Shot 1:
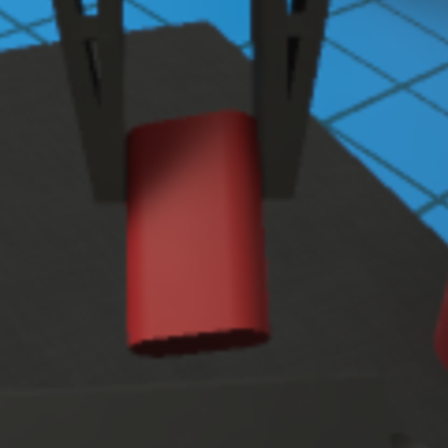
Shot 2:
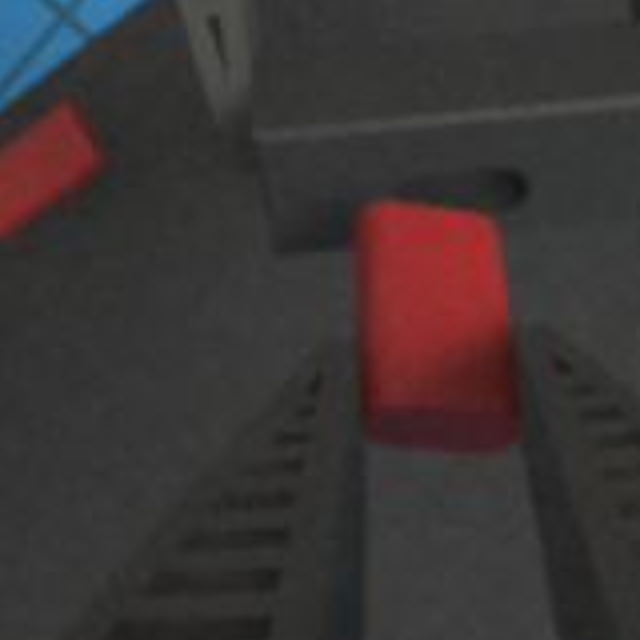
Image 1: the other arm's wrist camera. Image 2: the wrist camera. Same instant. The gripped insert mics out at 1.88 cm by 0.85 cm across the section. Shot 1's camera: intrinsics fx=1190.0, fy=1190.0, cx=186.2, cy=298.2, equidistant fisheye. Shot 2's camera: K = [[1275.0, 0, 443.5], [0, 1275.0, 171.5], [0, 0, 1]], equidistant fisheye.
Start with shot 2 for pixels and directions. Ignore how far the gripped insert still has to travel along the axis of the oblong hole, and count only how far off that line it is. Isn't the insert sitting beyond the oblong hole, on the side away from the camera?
No
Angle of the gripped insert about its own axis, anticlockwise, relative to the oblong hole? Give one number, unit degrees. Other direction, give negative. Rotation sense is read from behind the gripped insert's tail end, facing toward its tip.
-17.7
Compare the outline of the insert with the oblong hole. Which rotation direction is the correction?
Counterclockwise
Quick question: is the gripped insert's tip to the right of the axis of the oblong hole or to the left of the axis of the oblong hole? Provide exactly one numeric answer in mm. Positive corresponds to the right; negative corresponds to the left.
-5
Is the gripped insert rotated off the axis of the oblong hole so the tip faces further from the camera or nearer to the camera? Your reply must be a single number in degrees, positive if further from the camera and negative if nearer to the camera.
+1.2
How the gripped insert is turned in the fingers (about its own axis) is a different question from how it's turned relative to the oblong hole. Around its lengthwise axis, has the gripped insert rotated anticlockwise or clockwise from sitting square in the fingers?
Clockwise
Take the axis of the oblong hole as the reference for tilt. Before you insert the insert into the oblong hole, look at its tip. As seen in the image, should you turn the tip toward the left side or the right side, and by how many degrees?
The left side, 1.7 degrees
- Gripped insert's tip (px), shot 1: (198,343)
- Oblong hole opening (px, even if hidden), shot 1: (163,412)
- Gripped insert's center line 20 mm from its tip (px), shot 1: (193,202)
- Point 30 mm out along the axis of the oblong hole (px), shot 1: (151,202)
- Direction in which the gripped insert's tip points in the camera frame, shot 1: [0.03, 0.94, -0.34]
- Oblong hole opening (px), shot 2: (458,195)
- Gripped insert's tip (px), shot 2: (425,230)
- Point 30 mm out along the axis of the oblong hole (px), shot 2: (485,377)
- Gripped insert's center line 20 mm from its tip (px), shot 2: (436,354)
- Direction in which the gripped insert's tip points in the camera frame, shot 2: [-0.07, -0.70, 0.71]
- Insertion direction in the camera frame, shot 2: [-0.10, -0.71, 0.69]
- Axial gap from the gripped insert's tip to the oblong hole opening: 8 mm
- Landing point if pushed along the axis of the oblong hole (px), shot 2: (420,184)
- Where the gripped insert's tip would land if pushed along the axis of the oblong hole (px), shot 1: (203,404)
